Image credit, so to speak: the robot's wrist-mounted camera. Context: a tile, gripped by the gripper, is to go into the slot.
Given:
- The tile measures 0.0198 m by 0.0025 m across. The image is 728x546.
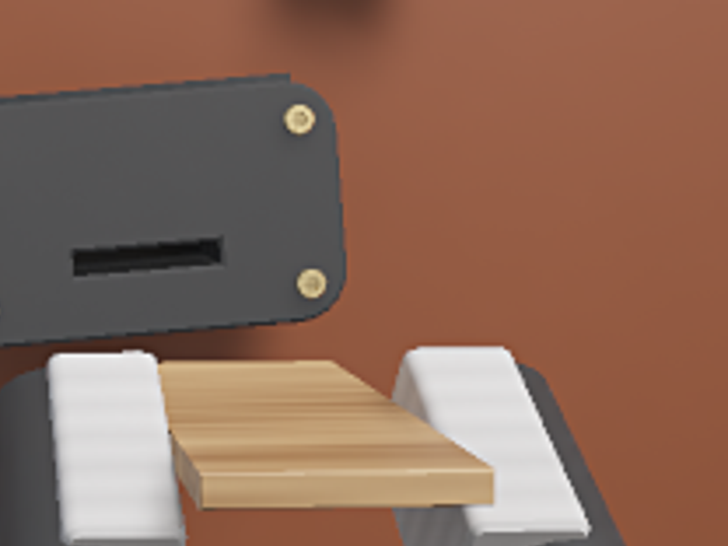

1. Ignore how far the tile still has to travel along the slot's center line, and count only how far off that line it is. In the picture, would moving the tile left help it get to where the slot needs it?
No
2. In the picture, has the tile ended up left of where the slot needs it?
Yes
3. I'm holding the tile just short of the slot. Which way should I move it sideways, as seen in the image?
Right.
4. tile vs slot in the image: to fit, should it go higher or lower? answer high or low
high
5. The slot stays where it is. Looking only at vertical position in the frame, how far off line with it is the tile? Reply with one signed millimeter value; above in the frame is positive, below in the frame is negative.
-4.7 mm
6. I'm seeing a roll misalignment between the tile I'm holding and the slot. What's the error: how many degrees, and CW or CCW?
4° CW
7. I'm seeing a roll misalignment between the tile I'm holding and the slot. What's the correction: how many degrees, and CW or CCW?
4° CCW
